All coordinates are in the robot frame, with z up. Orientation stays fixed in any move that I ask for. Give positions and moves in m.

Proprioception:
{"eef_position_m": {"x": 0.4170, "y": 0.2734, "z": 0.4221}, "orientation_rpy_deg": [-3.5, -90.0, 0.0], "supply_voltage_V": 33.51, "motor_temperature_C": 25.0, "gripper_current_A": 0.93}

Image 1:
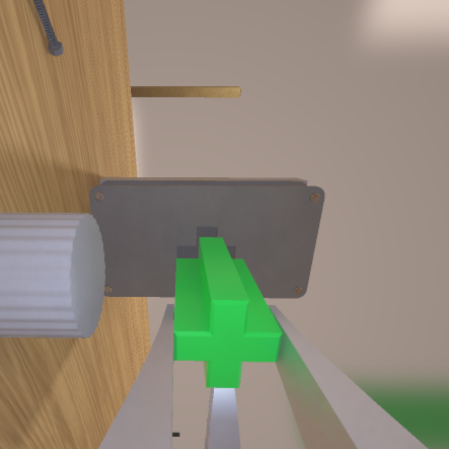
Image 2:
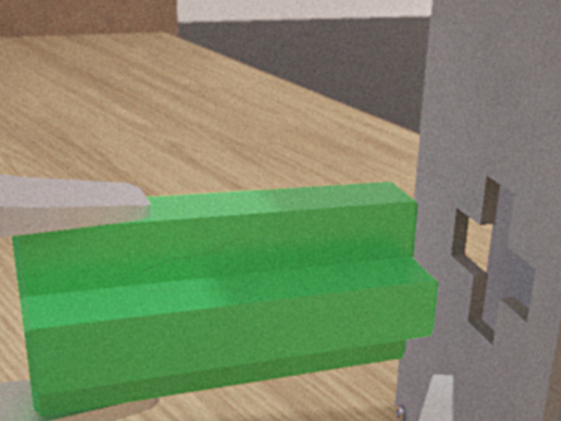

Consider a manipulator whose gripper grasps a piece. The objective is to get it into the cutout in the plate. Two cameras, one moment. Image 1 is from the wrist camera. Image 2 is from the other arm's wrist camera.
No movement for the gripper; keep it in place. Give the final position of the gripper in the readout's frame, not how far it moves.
{"x": 0.4170, "y": 0.2734, "z": 0.4221}
